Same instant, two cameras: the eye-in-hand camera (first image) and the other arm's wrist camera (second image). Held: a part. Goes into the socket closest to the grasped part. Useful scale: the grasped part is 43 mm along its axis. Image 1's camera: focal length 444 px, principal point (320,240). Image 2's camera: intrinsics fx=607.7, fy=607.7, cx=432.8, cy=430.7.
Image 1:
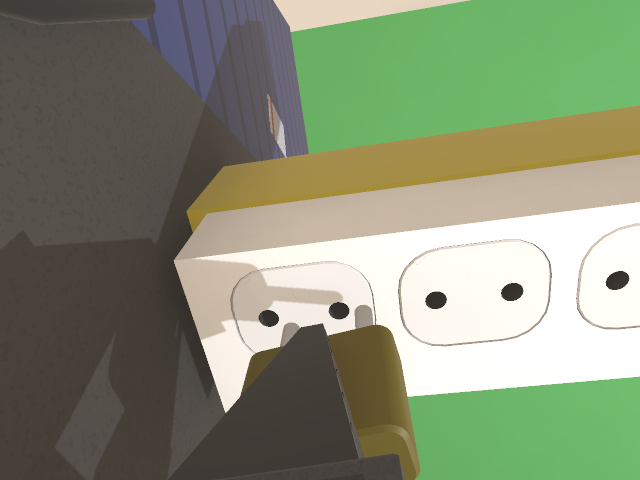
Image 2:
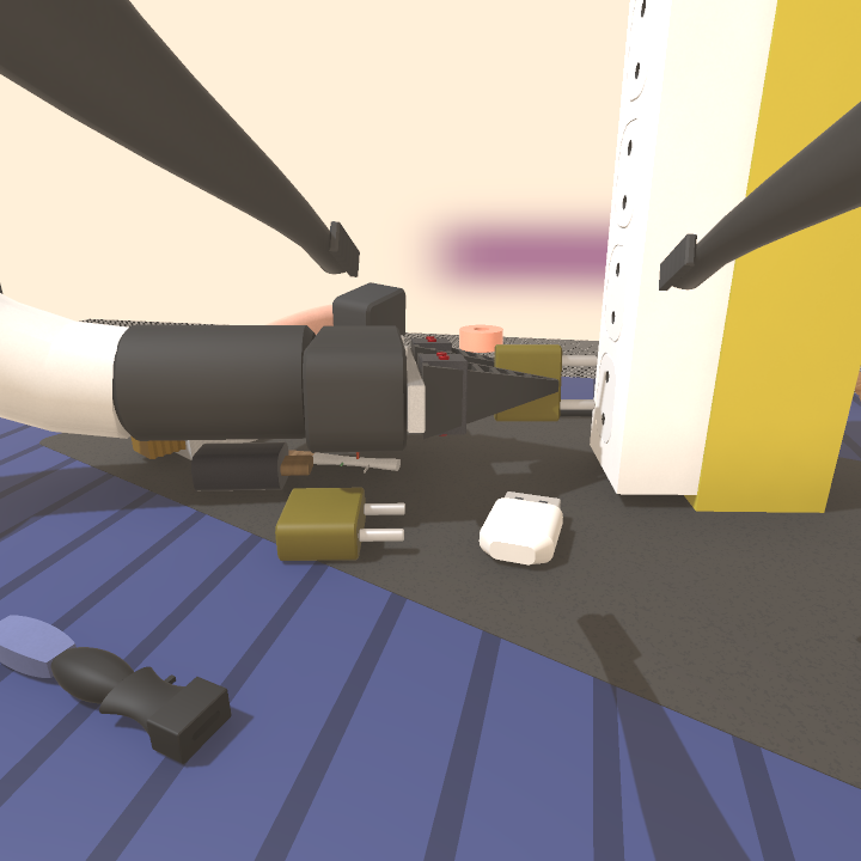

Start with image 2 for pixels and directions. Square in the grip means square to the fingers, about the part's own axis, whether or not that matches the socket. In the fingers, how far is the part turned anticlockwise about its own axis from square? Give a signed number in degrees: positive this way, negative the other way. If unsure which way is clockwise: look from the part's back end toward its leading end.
4

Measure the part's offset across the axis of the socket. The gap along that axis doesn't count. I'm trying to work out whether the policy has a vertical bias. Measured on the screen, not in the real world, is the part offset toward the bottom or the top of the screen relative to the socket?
Top

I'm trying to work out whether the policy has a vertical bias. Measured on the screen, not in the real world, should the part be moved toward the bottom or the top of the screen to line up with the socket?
Bottom

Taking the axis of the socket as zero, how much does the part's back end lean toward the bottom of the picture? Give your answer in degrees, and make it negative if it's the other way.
0

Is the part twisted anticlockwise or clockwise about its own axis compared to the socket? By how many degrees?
9° anticlockwise

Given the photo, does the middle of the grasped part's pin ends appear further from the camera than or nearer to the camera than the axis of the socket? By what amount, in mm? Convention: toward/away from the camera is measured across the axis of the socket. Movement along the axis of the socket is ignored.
1.0 mm nearer

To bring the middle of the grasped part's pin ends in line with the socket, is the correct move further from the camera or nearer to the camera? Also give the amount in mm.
1.0 mm further
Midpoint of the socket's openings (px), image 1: (303,314)
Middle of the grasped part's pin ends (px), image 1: (327,319)
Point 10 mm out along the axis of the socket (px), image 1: (300,338)
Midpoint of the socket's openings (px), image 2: (605,398)
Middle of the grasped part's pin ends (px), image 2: (595,382)
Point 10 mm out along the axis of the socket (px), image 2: (581,398)
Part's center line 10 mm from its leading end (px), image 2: (571,382)
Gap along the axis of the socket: 4.6 mm
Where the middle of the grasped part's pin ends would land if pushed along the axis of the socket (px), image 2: (606,382)
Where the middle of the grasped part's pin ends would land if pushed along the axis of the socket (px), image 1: (327,309)
